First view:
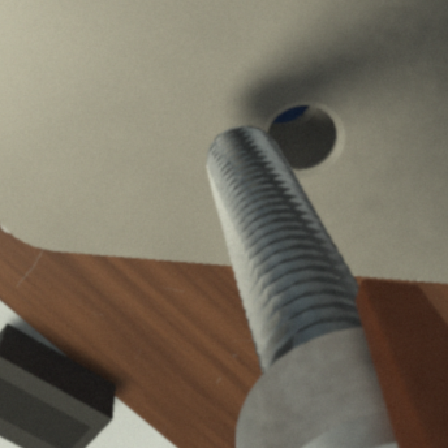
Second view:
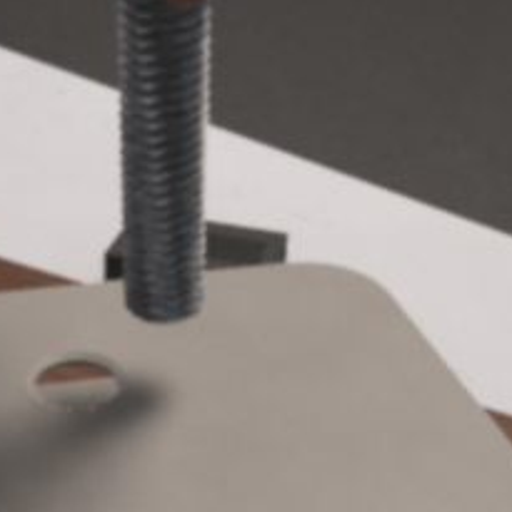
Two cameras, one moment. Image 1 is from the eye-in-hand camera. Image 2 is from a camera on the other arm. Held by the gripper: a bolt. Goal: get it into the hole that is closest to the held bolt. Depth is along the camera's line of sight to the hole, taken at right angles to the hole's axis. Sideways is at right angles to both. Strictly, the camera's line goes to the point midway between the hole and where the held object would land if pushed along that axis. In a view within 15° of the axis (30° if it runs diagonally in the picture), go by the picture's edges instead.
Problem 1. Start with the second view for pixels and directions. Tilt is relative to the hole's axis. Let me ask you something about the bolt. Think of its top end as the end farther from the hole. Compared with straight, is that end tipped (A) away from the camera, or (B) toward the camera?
B
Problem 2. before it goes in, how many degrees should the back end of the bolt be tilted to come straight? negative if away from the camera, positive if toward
-5°
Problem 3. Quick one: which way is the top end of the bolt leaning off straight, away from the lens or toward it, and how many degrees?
Toward the lens, 5°
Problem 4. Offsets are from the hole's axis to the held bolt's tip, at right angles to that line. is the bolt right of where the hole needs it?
yes
